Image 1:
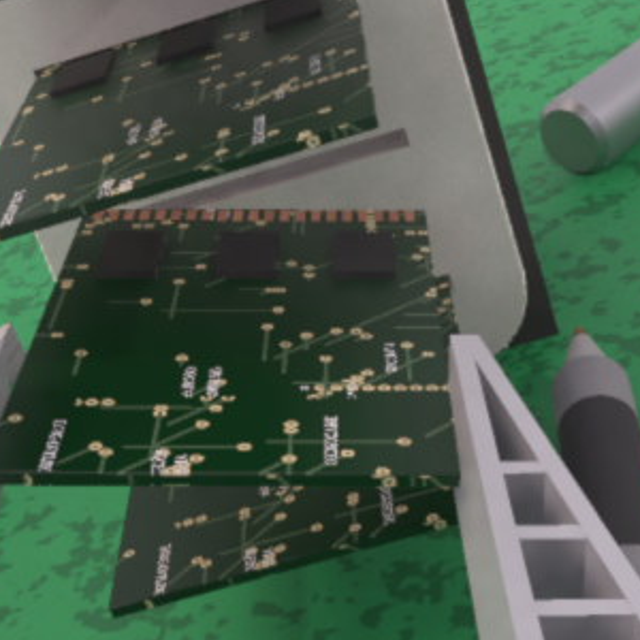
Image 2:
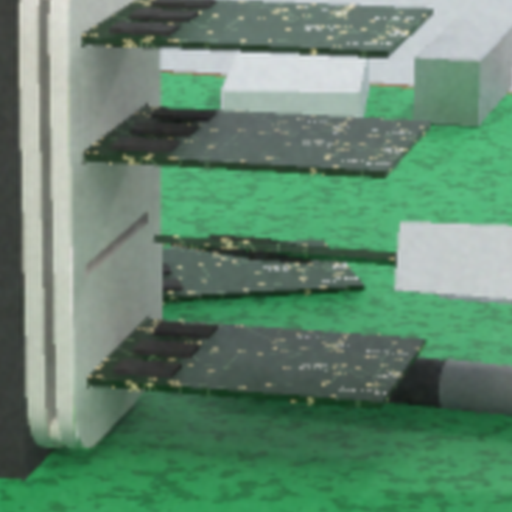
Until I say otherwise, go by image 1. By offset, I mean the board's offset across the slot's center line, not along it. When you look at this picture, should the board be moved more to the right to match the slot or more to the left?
left

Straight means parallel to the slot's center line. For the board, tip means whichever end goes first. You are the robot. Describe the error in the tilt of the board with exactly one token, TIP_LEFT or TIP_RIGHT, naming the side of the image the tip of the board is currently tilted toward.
TIP_RIGHT

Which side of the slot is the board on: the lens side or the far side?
the lens side

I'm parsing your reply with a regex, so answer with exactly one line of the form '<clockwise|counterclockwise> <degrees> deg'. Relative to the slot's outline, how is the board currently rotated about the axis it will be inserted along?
clockwise 17 deg

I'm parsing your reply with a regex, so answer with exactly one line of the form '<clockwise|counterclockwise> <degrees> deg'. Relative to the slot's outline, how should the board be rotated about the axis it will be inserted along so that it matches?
counterclockwise 17 deg

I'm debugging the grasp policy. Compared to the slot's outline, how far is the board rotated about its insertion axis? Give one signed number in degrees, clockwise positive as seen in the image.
17°
